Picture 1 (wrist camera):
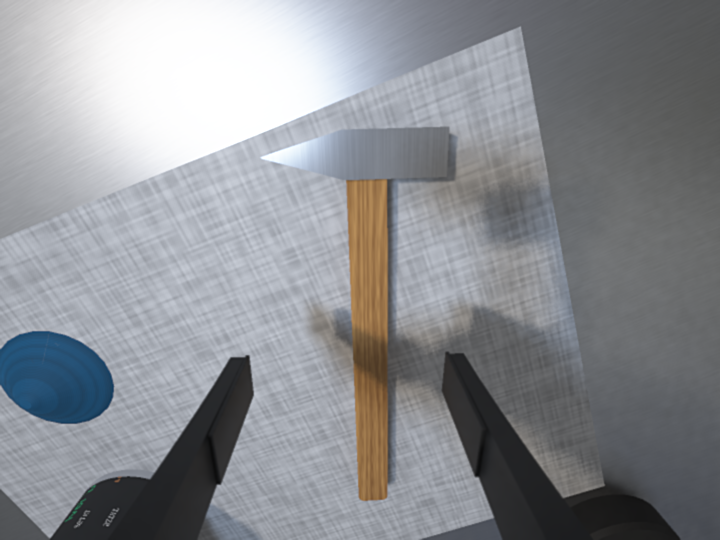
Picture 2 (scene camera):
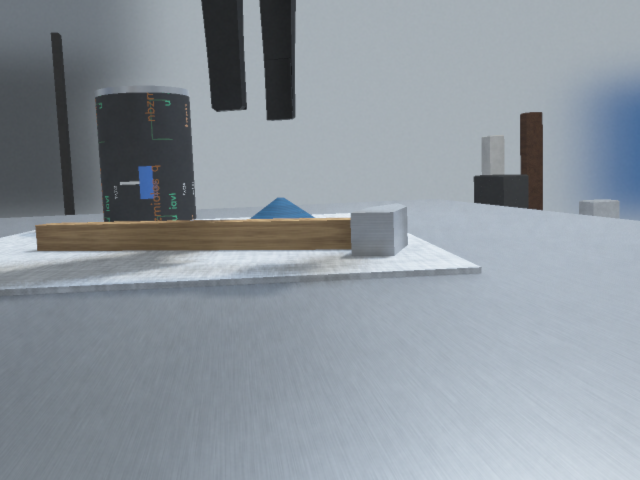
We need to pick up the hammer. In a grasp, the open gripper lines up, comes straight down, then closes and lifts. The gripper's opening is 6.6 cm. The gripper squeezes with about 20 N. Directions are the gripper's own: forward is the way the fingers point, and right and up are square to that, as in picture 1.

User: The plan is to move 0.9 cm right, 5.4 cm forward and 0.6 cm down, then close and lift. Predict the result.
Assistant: The fingers miss it, and close on air.
